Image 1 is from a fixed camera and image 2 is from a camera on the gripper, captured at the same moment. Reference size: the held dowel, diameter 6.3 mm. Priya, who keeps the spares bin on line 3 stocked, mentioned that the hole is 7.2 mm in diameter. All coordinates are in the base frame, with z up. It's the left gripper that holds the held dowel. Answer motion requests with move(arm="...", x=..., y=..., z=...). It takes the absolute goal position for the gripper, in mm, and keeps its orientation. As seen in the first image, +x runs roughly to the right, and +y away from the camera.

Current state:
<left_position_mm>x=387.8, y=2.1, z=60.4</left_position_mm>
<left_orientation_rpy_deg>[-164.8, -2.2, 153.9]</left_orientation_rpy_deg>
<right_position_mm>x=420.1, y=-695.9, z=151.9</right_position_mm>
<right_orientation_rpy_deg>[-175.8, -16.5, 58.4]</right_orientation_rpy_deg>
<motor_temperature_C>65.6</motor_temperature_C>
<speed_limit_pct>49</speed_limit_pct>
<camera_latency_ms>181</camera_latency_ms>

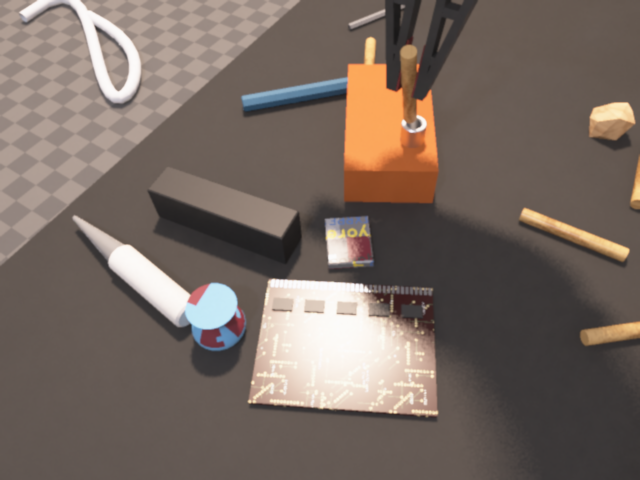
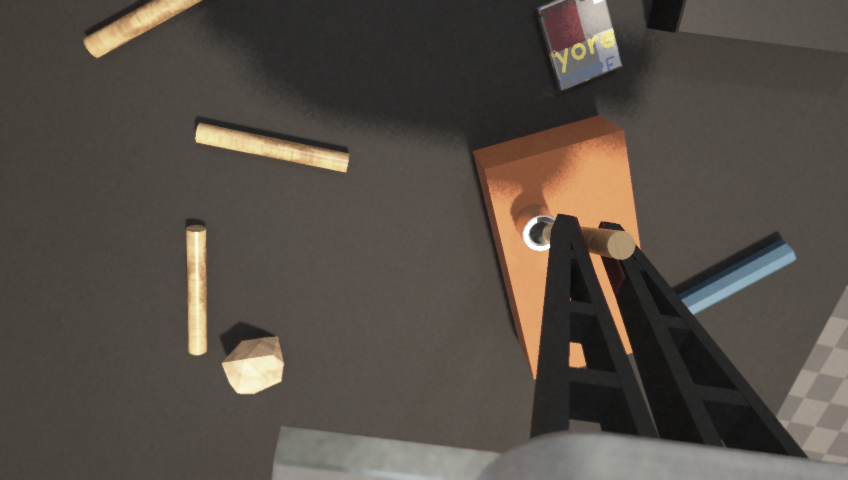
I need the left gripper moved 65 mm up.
move(arm="left", x=387.8, y=2.1, z=125.4)
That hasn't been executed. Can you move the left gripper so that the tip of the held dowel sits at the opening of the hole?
move(arm="left", x=390.2, y=3.2, z=56.0)
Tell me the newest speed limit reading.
49%
